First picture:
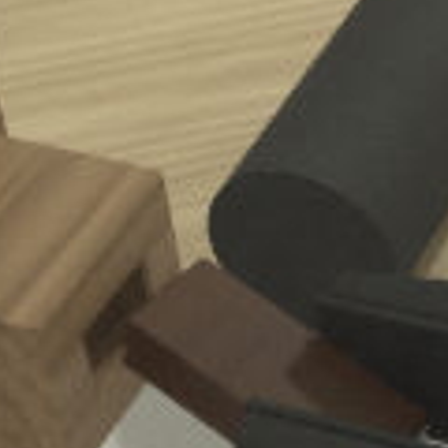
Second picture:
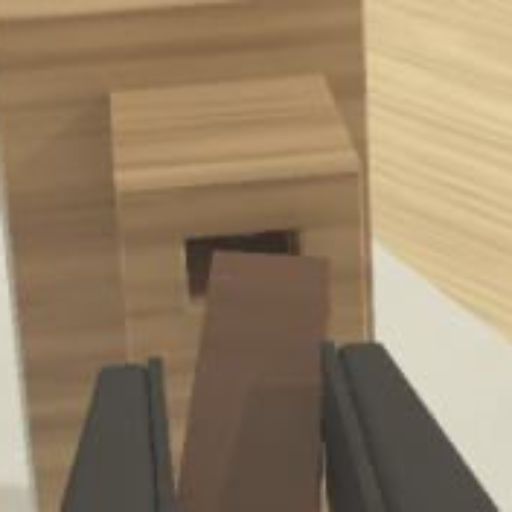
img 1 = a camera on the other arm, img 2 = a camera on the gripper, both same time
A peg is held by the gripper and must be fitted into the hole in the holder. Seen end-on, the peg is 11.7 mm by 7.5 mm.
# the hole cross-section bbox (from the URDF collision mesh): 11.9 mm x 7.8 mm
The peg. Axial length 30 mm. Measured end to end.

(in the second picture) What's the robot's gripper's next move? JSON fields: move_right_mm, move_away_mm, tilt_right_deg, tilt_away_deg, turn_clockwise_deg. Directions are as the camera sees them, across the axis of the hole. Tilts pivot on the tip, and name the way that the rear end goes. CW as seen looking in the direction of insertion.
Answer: {"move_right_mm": -2.8, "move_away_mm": 0.8, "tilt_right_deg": 15, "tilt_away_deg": -14, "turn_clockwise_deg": 0}
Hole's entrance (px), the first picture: (121, 325)
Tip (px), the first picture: (161, 307)
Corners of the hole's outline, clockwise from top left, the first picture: (143, 261), (155, 316), (99, 390), (85, 335)
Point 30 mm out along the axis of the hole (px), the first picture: (388, 391)
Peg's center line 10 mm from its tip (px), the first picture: (235, 361)
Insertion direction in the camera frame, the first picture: [-0.93, -0.21, 0.29]
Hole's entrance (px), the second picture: (244, 270)
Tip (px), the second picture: (273, 276)
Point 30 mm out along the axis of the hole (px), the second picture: (287, 473)
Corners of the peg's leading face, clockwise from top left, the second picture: (219, 250), (325, 257), (326, 302), (222, 295)
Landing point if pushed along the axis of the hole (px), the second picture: (268, 258)
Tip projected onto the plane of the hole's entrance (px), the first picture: (132, 300)
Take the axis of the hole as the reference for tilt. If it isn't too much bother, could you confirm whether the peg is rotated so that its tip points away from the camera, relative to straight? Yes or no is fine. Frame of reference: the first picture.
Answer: No
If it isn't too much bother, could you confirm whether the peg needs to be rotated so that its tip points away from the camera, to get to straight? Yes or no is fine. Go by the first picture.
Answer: Yes
